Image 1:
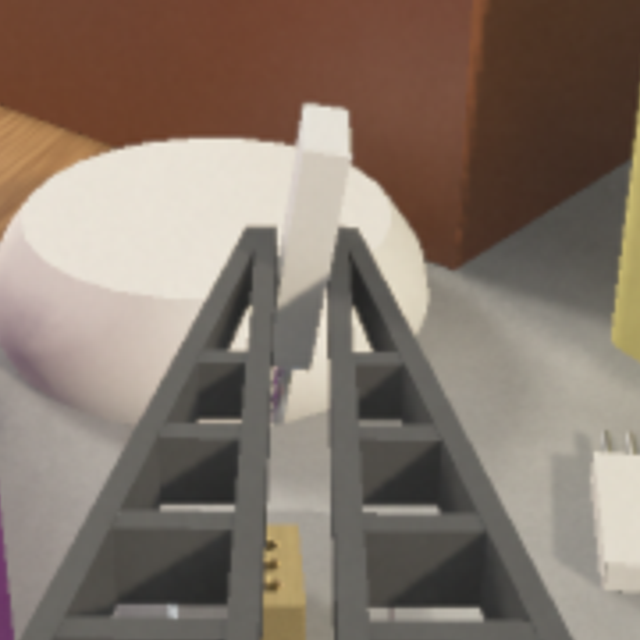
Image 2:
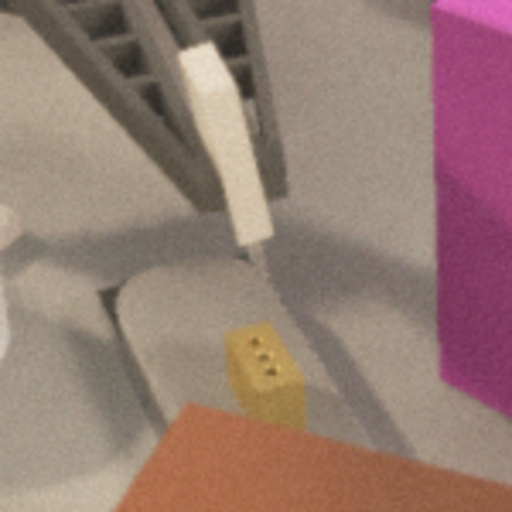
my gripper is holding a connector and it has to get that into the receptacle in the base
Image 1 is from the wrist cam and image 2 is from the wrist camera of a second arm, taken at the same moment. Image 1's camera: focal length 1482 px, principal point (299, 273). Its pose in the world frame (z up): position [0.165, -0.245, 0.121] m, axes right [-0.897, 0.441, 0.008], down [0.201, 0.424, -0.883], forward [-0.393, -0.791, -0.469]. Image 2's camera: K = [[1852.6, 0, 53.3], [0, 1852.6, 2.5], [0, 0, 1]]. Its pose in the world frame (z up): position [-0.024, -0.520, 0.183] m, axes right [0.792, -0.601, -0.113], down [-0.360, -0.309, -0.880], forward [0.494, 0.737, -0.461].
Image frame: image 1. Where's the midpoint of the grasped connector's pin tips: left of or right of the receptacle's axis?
right
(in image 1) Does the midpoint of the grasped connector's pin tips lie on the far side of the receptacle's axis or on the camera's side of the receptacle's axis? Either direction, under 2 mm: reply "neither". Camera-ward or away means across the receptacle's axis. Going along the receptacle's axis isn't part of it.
far side
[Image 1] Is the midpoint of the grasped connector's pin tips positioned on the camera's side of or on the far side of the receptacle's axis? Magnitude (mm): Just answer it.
far side, 3.7 mm
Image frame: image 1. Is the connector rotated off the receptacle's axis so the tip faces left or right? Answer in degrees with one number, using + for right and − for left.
-9
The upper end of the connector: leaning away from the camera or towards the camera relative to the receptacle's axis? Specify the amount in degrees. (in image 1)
0 deg
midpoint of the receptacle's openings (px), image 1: (270, 564)
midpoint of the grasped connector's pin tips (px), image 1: (277, 402)
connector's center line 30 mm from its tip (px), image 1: (324, 144)
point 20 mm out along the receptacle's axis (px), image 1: (269, 410)
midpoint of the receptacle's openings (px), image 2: (263, 355)
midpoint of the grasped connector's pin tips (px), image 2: (257, 263)
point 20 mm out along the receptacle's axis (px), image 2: (254, 238)
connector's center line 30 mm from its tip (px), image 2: (208, 79)
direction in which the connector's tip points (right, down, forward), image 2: [0.26, 0.84, 0.48]
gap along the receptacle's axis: 18.6 mm
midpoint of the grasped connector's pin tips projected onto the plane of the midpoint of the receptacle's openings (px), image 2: (265, 373)
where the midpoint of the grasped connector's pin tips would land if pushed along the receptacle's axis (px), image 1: (277, 542)
